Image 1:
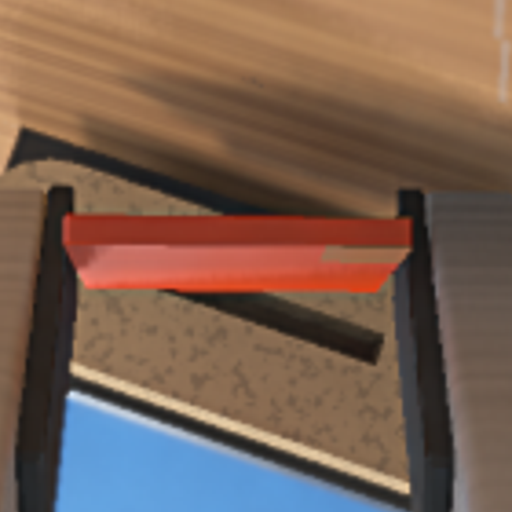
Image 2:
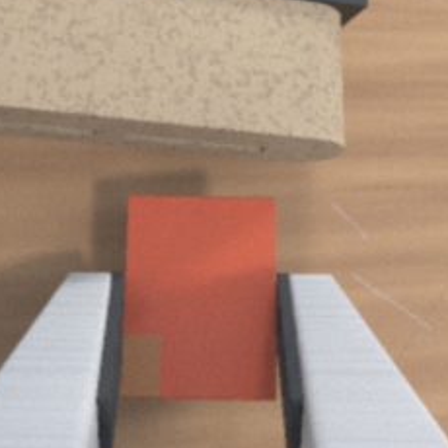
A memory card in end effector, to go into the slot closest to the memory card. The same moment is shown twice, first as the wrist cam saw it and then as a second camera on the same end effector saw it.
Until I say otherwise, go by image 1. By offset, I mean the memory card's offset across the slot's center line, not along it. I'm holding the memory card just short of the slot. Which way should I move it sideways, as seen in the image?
Right.
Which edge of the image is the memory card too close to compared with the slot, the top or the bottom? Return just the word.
top
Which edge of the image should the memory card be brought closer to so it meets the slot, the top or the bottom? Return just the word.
bottom
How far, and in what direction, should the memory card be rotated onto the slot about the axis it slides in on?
19 degrees clockwise
